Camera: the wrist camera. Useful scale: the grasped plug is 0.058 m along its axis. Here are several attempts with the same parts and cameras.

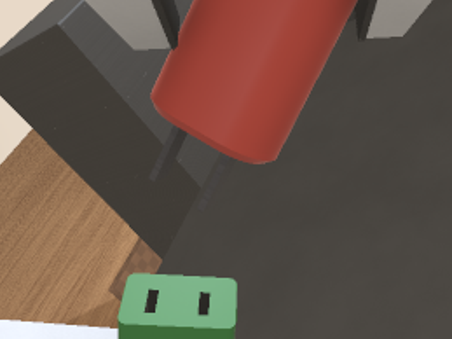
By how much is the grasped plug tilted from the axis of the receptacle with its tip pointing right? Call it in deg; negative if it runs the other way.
-22
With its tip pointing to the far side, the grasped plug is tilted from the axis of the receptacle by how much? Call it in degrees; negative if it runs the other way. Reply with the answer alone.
-13
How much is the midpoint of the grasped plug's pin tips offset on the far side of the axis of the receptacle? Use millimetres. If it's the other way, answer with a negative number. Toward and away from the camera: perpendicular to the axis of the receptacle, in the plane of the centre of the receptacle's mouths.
0.1
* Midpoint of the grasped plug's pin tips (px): (180, 193)
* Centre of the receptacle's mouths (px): (178, 302)

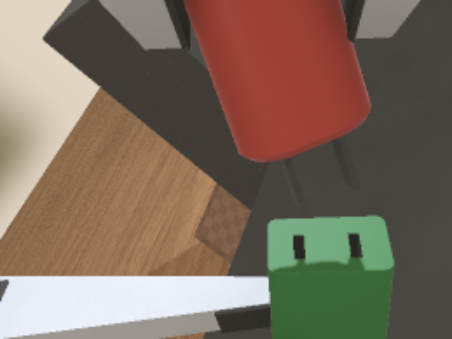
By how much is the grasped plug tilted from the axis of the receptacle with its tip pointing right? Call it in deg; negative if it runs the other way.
17
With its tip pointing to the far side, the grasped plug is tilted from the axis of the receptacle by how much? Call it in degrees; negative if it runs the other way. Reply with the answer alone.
-16
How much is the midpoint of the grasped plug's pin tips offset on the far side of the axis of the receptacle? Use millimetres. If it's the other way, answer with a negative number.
4.8
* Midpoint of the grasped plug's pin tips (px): (327, 196)
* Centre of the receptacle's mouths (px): (327, 245)

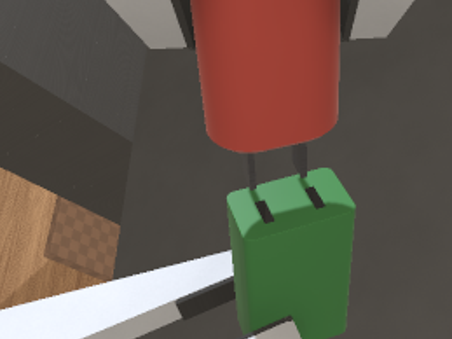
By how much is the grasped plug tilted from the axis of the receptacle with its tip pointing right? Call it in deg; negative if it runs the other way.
1
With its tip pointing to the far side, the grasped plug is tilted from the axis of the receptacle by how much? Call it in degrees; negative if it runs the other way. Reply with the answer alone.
-2
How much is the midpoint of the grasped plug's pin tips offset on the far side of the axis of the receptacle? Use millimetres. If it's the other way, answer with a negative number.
7.0
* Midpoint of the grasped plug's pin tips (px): (275, 176)
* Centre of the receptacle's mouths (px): (290, 204)

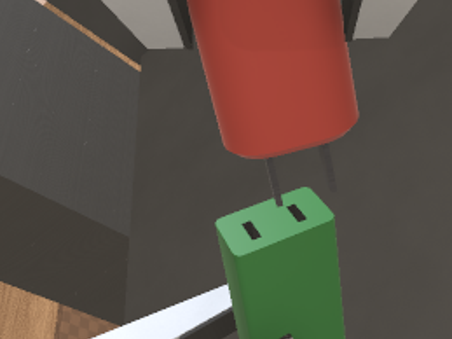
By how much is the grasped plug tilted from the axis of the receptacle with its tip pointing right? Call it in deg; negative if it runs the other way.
4
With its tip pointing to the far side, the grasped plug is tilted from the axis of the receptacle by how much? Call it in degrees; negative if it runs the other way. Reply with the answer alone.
-6
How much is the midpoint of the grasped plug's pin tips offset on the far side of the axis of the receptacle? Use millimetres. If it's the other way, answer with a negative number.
-8.9
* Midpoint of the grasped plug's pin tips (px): (304, 193)
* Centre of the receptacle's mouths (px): (274, 221)

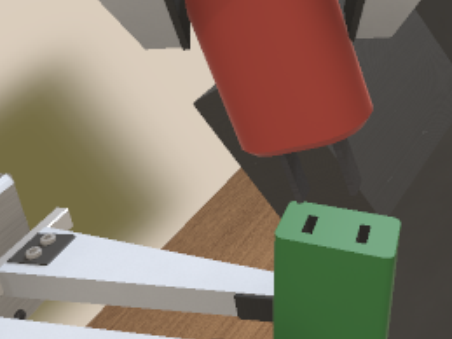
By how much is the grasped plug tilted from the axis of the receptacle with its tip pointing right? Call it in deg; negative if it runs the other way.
21
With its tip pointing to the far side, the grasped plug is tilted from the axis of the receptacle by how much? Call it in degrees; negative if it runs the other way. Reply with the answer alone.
-3
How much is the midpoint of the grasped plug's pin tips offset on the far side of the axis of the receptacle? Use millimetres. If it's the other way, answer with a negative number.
-2.1
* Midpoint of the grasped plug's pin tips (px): (330, 193)
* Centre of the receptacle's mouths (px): (336, 229)

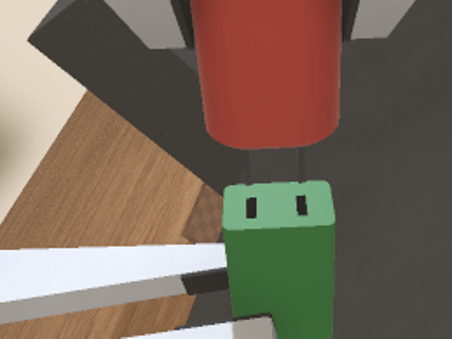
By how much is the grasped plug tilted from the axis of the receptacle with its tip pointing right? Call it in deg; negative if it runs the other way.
0
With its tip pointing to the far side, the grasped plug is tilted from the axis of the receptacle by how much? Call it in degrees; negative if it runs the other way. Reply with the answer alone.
0
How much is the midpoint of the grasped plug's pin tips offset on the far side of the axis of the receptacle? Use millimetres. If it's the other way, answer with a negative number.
0.0
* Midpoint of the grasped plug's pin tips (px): (275, 176)
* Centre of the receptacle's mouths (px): (276, 206)

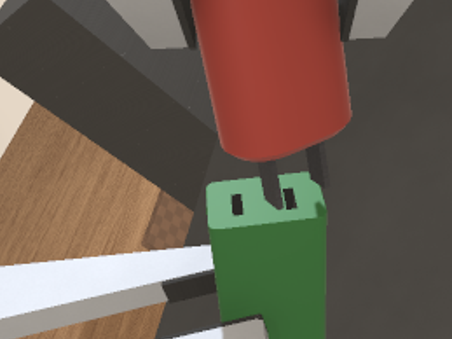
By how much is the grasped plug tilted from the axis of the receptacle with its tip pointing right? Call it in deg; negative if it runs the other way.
7
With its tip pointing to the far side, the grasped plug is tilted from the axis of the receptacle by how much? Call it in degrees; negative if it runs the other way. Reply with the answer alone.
-12
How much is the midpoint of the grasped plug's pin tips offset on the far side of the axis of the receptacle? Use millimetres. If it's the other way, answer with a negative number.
-2.8
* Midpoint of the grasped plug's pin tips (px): (297, 194)
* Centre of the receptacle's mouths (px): (263, 201)

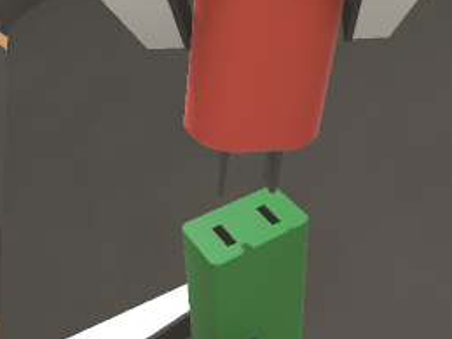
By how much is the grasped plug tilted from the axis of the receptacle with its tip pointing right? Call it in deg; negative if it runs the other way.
-7
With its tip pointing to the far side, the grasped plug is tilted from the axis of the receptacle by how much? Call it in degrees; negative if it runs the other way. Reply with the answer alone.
-4
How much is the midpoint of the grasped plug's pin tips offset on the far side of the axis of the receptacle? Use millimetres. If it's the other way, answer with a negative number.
1.8
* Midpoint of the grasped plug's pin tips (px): (243, 188)
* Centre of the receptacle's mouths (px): (246, 224)
